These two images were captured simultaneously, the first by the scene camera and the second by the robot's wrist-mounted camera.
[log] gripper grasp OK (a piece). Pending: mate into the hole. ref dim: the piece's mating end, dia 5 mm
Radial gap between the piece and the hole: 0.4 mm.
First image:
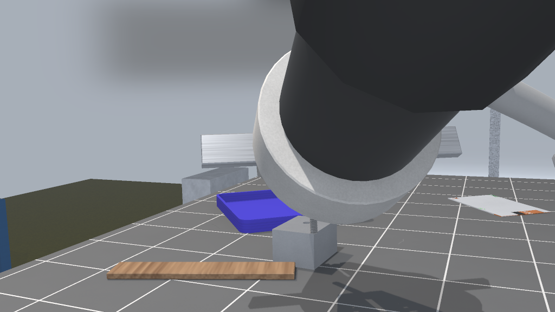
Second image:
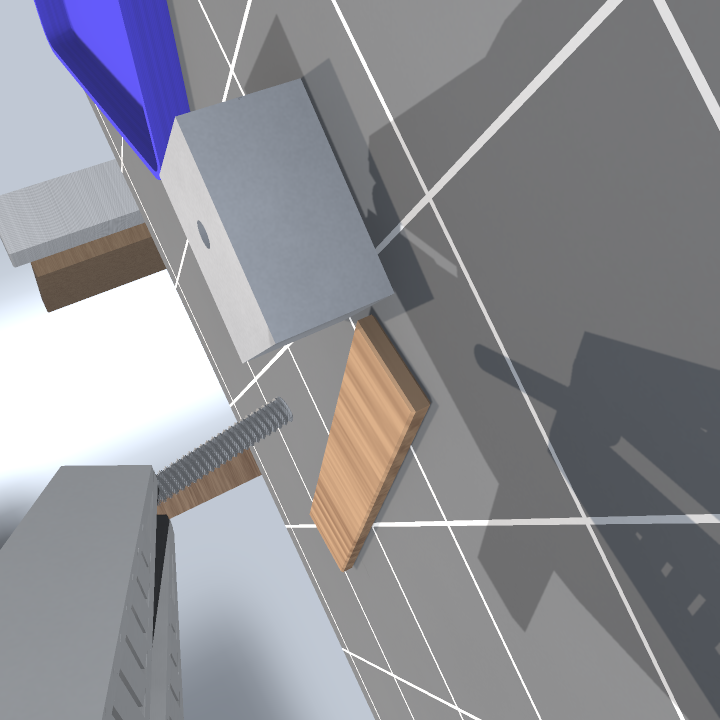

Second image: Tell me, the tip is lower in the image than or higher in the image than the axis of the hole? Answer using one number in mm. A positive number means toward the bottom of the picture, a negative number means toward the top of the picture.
33.9
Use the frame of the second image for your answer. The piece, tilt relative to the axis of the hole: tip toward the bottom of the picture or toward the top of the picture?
Up
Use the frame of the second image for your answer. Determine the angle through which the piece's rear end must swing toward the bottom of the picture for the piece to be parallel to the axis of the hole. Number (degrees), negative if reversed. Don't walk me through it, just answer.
-7
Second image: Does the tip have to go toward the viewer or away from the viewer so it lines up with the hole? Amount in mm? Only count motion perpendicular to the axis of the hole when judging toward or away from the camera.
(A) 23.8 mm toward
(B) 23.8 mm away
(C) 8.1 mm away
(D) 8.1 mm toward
B
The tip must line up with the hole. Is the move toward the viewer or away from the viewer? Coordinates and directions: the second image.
Away
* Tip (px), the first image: (313, 233)
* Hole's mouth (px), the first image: (306, 222)
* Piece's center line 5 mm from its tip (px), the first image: (313, 225)
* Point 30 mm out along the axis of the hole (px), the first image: (306, 181)
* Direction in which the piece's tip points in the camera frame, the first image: [0.06, 0.97, 0.25]
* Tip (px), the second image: (285, 408)
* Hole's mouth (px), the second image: (203, 234)
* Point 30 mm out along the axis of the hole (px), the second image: (48, 290)
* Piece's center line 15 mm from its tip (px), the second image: (208, 456)
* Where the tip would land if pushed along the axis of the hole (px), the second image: (307, 398)
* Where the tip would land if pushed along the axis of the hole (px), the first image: (313, 239)
